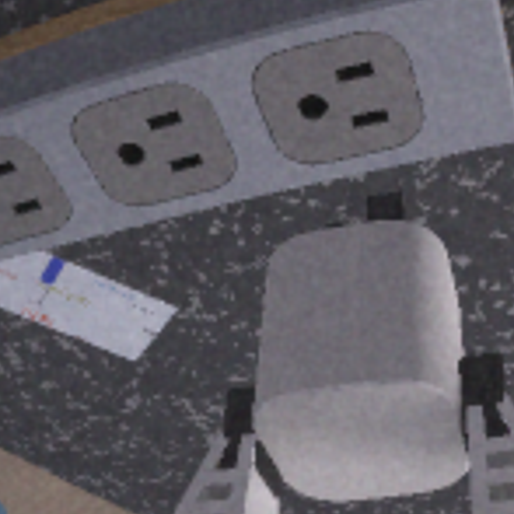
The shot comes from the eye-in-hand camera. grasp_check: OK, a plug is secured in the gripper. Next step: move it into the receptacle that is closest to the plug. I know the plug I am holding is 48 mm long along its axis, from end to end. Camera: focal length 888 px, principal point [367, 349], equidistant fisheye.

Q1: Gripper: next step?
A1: Move the plug 4.9 mm left and 0.8 mm toward the camera. Then push it straight in.
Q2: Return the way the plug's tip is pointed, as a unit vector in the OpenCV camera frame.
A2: [0.00, -0.78, 0.62]
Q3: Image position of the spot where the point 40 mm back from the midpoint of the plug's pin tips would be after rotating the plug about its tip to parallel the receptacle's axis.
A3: [371, 402]
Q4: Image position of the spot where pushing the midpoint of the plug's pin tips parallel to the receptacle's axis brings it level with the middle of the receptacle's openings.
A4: [361, 104]
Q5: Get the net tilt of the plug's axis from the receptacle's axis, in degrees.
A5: 1°
